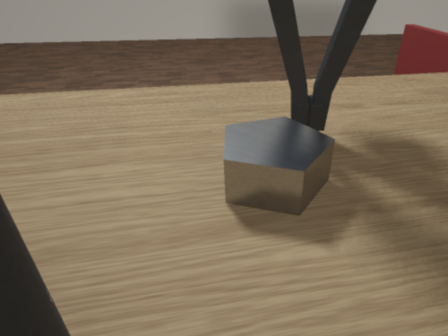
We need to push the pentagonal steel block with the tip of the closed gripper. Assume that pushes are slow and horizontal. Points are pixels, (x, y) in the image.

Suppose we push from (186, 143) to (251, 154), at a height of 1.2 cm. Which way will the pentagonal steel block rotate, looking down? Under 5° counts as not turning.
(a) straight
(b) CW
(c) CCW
b
